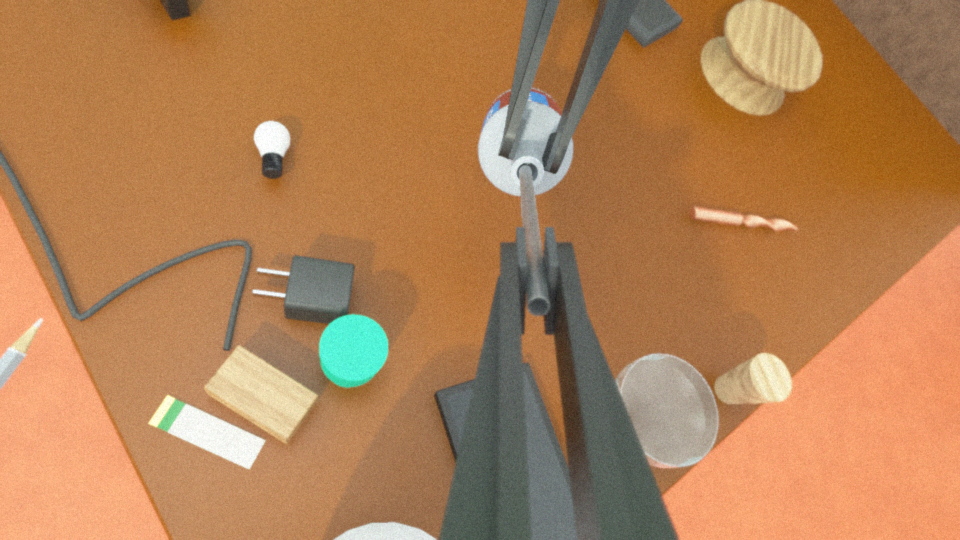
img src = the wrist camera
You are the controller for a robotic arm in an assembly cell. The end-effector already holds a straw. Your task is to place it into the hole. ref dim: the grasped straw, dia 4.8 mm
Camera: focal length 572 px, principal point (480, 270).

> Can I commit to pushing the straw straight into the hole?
Yes. It's lined up and straight, so push it straight in.
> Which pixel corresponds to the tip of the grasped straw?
(525, 171)
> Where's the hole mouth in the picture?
(527, 172)
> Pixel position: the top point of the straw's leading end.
(525, 165)
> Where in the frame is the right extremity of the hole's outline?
(538, 173)
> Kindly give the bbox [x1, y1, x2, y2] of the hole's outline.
[516, 162, 538, 183]
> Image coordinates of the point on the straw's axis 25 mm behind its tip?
(527, 189)
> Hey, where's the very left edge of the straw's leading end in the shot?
(519, 171)
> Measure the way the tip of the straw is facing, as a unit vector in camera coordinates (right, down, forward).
[0.05, -0.41, 0.91]
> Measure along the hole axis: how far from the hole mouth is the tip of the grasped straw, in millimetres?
Hard to tell from nearly end-on: about 0 to 11 mm. A side view would settle it.
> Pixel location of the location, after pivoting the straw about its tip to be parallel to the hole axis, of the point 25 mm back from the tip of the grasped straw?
(526, 190)
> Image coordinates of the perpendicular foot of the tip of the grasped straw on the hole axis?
(527, 174)
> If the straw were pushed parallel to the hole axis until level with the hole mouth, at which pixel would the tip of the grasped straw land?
(525, 170)
